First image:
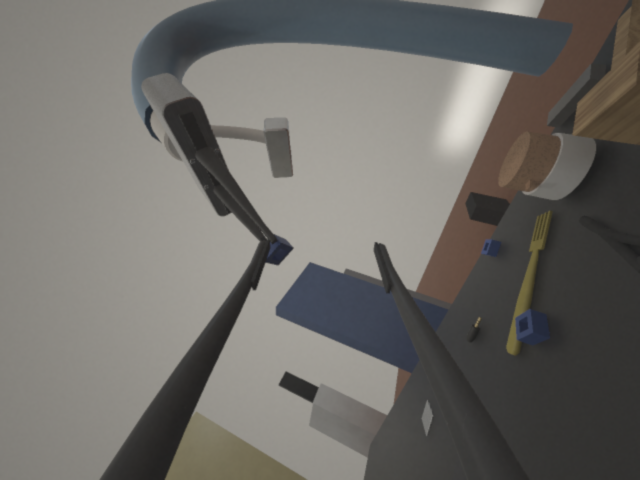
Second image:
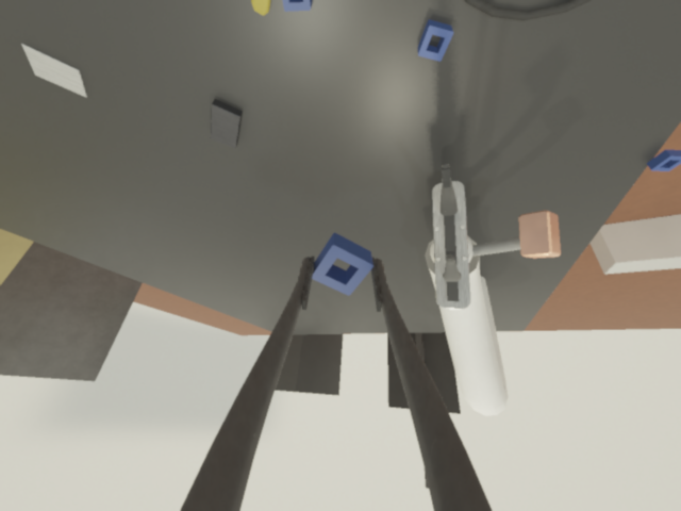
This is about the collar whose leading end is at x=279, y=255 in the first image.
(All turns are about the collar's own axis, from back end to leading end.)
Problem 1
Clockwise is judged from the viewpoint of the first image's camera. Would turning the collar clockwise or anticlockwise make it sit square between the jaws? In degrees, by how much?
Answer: Clockwise, 30°

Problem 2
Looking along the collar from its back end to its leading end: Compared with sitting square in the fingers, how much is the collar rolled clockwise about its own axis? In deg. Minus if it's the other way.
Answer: 30

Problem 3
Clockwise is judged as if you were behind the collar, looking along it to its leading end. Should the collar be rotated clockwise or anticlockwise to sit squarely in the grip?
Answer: Anticlockwise

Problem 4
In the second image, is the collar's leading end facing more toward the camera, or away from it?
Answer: Away
